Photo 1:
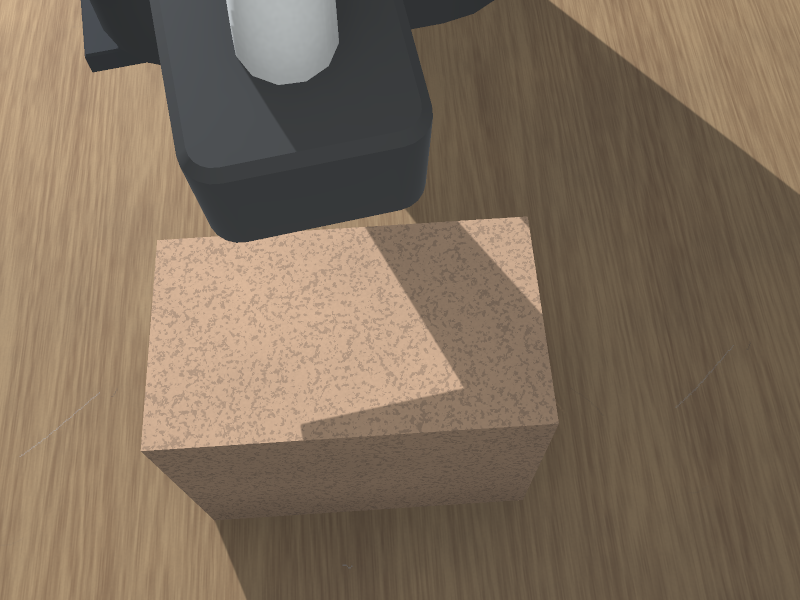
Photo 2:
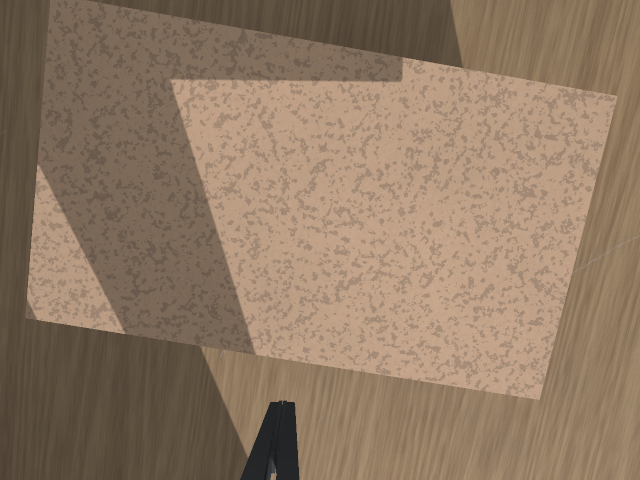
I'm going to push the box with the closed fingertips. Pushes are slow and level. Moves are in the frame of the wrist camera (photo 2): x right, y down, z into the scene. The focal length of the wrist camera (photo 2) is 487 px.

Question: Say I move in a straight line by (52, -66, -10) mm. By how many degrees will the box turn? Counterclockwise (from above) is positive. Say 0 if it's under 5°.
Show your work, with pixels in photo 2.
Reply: The push goes from (283, 409) to (462, 191).
In photo 2, it goes mostly up.
The center of mass is at (313, 195).
The push's line passes right of the center of mass.
Pushing up, right of the center of mass, turns it counterclockwise.
Answer: 37
